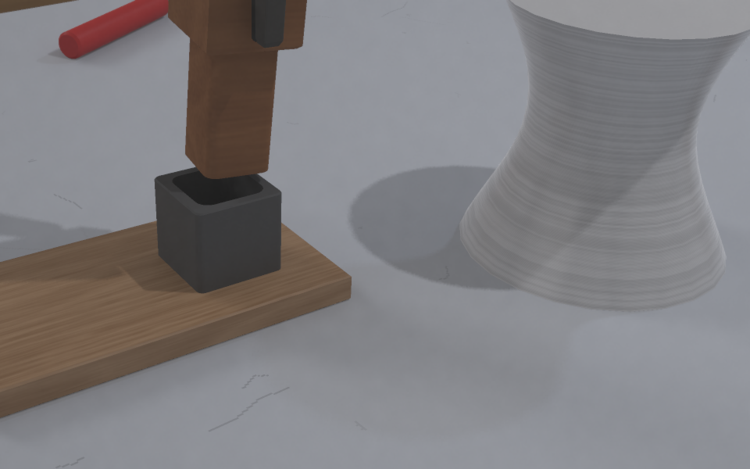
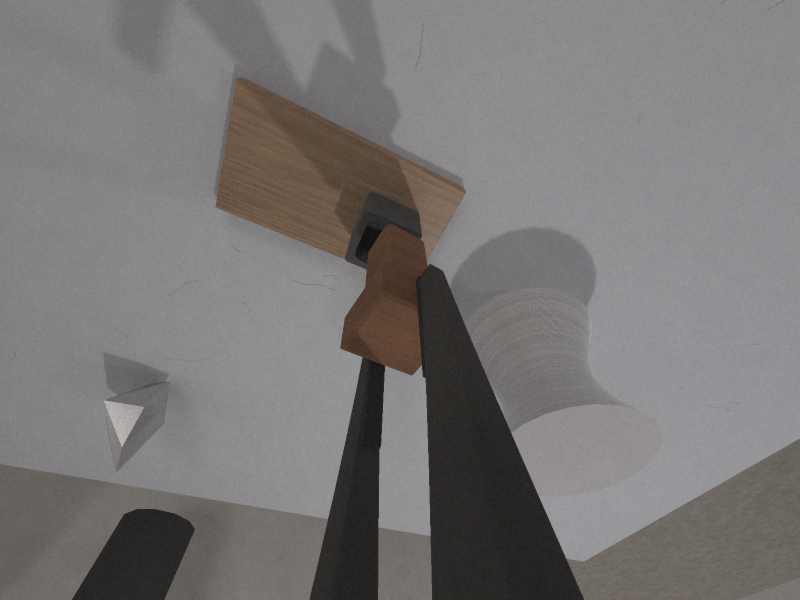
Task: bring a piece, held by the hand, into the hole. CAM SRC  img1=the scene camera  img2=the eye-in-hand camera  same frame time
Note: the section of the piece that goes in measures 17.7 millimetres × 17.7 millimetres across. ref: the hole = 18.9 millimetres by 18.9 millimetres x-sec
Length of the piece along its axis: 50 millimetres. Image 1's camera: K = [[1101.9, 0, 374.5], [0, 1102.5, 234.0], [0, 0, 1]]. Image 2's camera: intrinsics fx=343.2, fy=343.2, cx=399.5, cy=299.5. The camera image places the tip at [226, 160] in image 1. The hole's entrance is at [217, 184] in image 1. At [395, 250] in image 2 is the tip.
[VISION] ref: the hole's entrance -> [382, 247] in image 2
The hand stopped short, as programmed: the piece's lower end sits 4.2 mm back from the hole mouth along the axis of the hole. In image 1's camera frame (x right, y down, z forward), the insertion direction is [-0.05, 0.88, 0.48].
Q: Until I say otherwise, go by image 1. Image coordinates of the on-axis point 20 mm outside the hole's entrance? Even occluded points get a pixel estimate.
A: [215, 111]
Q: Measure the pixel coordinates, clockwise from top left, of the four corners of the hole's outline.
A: [167, 178], [231, 162], [268, 190], [202, 207]
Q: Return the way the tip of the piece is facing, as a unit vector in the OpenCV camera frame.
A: [-0.12, 0.86, 0.49]
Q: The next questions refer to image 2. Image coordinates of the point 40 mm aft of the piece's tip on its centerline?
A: [398, 317]
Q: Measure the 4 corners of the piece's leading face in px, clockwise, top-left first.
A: [387, 221], [427, 242], [403, 275], [365, 256]
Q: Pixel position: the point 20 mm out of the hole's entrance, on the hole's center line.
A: [380, 272]
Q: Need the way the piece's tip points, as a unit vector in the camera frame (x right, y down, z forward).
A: [-0.02, -0.62, 0.78]
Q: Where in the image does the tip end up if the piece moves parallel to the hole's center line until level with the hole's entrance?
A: [396, 245]
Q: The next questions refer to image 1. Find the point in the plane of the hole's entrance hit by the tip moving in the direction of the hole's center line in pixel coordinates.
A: [226, 175]
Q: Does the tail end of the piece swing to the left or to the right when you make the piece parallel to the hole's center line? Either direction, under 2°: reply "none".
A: left
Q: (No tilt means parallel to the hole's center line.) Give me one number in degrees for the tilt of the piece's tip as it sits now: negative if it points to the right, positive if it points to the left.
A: +4°
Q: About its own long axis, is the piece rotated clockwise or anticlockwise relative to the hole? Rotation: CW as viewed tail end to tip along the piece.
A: clockwise
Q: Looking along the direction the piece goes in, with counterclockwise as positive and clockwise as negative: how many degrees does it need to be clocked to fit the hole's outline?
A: 6°
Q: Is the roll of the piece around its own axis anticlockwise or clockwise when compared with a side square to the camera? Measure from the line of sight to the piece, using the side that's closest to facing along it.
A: anticlockwise
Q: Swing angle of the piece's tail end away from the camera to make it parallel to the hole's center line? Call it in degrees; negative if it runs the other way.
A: 1
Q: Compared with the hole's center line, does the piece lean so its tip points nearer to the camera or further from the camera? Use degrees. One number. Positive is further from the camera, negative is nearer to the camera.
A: 1
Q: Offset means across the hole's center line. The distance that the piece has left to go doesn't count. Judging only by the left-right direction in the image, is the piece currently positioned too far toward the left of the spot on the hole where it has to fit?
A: No
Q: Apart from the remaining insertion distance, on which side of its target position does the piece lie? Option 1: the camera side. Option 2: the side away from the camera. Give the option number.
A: 2
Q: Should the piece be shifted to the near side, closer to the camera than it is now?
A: Yes
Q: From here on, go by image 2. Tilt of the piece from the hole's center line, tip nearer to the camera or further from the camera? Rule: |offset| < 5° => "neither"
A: neither
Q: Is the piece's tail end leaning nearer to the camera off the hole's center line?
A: no
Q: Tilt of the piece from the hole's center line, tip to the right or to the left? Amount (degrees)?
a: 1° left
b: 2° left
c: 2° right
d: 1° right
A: b
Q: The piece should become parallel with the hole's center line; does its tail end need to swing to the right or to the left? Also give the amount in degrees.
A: left, 2°
